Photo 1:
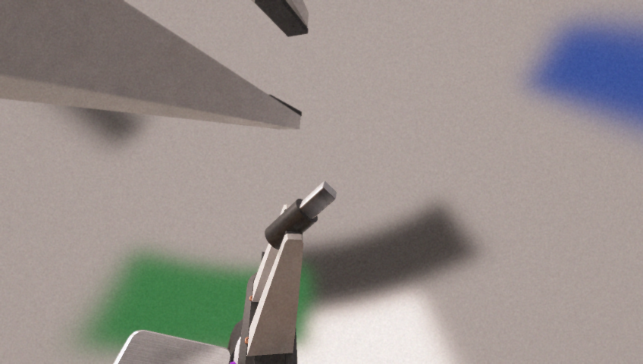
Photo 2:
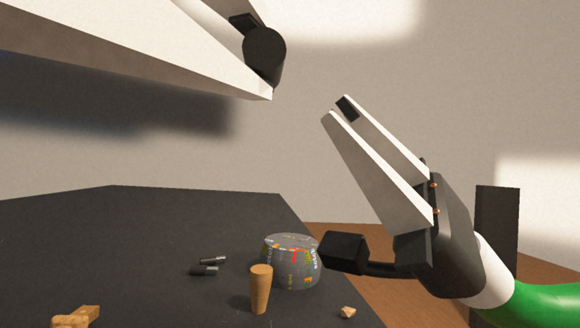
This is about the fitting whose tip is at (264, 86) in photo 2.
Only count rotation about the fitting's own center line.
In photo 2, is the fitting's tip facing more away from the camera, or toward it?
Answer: away

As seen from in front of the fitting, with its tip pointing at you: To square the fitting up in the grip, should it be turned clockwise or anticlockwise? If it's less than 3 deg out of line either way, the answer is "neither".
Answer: anticlockwise
